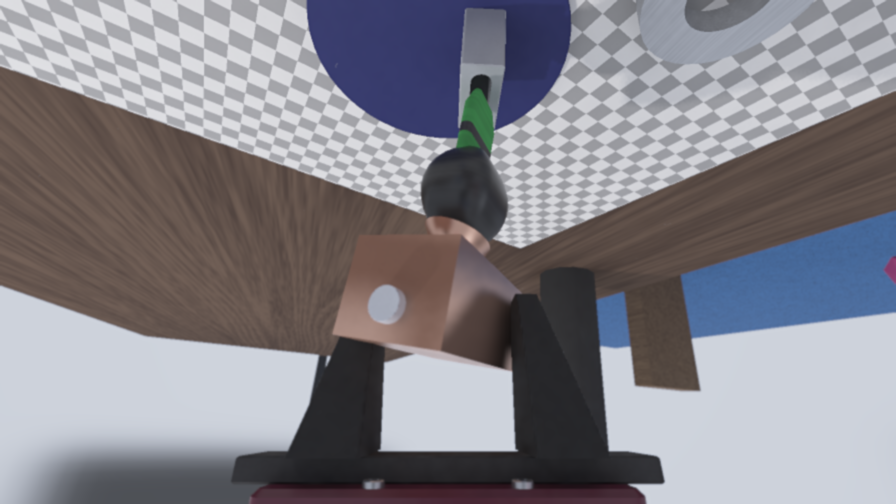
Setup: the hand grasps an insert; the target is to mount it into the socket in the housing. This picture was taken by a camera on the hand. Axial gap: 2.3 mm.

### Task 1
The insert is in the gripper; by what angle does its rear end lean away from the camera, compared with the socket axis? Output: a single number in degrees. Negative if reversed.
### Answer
4
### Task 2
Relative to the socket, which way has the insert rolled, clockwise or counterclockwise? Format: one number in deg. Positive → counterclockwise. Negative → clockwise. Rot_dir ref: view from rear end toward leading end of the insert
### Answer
25
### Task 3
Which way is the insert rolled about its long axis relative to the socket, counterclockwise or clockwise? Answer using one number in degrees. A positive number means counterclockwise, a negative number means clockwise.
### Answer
25
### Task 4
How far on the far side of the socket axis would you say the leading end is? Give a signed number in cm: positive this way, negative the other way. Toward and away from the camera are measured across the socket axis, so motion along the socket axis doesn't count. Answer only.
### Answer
-0.18
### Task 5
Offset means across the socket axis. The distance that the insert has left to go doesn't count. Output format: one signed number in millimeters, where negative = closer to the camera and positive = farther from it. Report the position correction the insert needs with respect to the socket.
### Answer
1.8
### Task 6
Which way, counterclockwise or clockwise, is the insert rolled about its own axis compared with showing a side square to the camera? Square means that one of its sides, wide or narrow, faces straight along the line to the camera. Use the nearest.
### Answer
Counterclockwise
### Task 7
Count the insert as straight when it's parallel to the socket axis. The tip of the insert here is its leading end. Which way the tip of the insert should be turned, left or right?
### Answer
It should be turned to the left.
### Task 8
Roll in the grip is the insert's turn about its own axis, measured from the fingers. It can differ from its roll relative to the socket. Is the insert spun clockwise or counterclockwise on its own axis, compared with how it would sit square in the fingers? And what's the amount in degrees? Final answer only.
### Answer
Counterclockwise, 26 deg
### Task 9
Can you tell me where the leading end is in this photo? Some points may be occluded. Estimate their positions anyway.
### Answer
(483, 102)
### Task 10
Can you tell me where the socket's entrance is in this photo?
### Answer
(479, 101)
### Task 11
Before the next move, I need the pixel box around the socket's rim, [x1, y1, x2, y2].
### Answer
[468, 74, 491, 123]
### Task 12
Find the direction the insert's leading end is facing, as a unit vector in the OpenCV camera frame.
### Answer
[0.18, -0.94, 0.30]
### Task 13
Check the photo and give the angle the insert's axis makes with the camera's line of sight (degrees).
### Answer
50 deg
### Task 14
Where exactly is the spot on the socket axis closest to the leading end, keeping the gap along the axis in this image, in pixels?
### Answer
(478, 106)
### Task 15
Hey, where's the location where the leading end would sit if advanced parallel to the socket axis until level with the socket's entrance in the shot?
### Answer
(483, 97)
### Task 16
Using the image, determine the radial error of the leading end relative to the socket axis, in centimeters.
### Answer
0.24 cm
